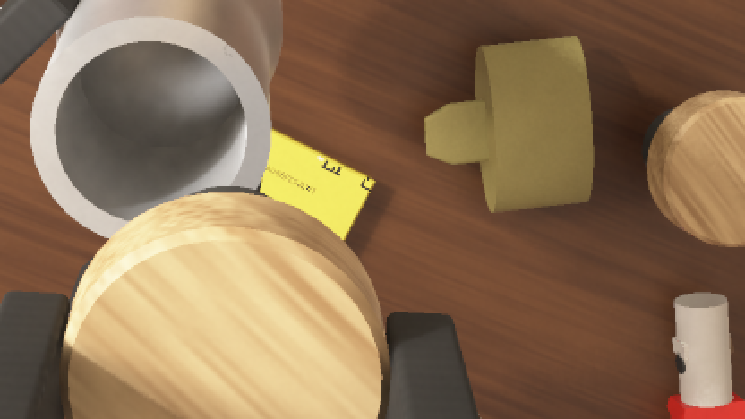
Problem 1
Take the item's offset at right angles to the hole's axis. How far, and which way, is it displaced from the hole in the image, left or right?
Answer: 10.7 mm right

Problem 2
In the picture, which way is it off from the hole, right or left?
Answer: right

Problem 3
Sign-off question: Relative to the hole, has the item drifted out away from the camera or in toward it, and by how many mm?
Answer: Out away from the camera, 9.9 mm

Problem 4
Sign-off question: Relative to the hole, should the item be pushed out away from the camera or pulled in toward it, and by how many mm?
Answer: In toward the camera, 9.9 mm
